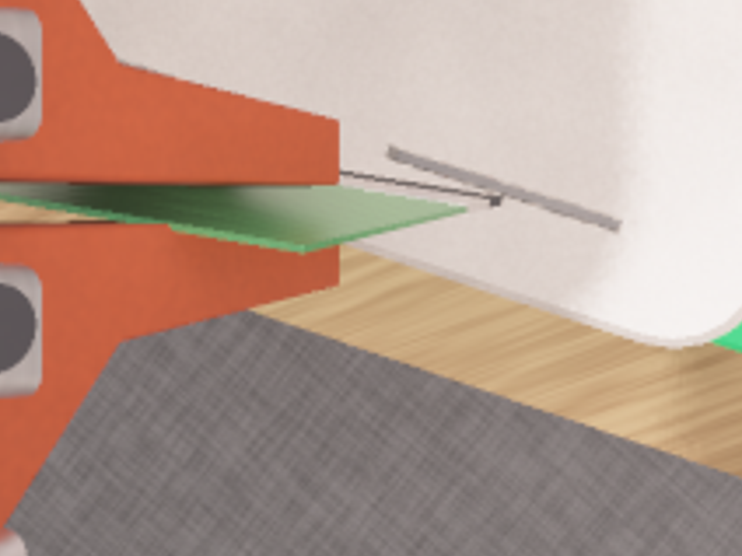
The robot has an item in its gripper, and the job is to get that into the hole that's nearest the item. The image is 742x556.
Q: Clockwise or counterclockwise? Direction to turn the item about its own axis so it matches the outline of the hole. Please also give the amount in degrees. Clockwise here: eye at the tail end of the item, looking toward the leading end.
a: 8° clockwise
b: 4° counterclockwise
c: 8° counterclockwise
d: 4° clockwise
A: a
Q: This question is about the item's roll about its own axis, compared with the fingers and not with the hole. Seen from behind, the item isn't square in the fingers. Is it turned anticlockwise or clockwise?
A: clockwise
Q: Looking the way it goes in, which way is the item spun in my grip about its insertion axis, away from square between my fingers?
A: Clockwise
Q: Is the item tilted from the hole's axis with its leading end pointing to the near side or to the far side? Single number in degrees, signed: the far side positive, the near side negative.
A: -1
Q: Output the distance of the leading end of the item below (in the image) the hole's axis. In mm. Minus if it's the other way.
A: -0.6
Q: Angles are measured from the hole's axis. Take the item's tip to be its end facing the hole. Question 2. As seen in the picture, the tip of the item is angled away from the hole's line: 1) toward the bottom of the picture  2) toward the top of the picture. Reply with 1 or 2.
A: 2
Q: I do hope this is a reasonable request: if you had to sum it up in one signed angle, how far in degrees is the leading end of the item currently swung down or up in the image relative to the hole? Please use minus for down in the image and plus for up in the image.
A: +4°
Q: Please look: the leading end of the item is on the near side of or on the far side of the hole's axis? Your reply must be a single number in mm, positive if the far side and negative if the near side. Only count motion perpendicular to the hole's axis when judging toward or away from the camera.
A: 5.7
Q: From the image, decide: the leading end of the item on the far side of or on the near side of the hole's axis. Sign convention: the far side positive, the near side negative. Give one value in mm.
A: 5.7
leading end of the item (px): (354, 176)
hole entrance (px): (501, 189)
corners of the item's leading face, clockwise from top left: (216, 149), (498, 195), (497, 204), (215, 158)
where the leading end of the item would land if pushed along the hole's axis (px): (455, 182)
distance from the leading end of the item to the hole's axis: 5.8 mm
